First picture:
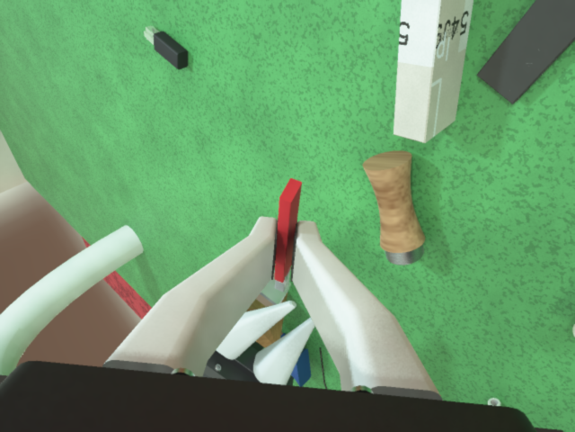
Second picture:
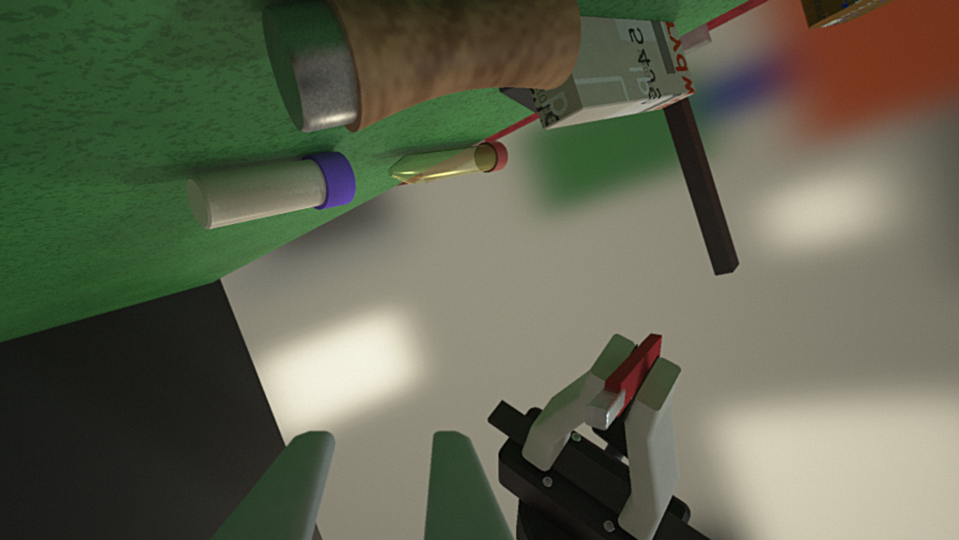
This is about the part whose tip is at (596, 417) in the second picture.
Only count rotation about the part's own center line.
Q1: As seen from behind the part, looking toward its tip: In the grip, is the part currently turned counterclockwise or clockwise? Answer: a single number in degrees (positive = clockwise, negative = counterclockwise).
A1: 19
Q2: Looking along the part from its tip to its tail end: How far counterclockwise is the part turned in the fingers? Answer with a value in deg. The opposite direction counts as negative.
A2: 19
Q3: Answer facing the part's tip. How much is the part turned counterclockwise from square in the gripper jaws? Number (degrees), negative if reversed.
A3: 19
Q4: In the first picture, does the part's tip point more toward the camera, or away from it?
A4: Away
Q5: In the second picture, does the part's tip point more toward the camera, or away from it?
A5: Toward
